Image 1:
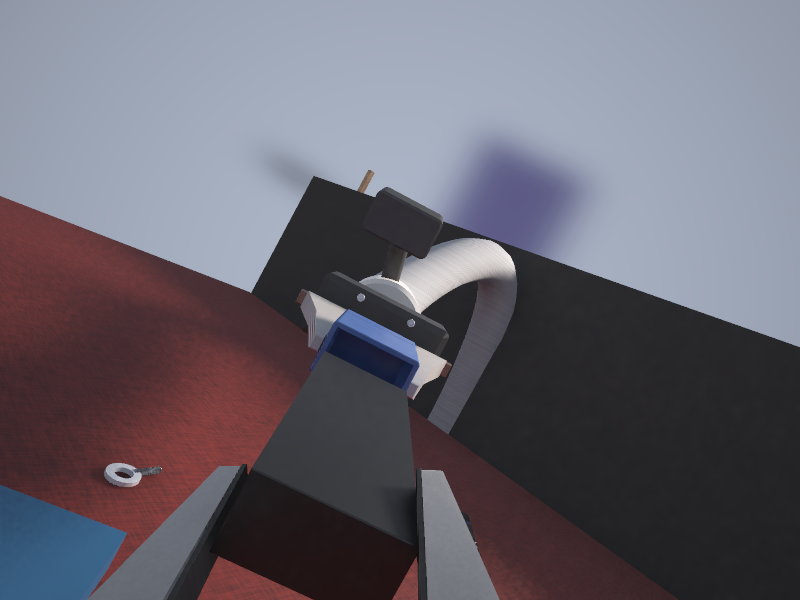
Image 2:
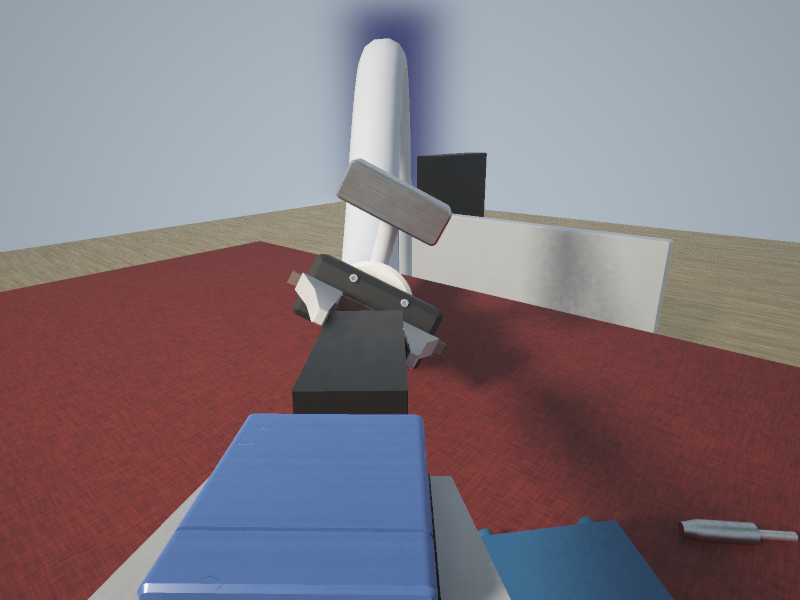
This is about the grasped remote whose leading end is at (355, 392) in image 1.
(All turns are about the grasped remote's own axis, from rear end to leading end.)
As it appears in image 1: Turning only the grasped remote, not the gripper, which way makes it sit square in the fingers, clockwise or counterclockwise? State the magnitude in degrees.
Counterclockwise, 26 degrees
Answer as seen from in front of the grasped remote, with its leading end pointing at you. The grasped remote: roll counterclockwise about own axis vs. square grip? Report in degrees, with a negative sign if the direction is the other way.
+26
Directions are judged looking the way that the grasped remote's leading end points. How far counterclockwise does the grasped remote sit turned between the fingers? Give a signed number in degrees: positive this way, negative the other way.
-26
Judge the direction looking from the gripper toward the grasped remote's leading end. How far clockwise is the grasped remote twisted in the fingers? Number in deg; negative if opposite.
+26
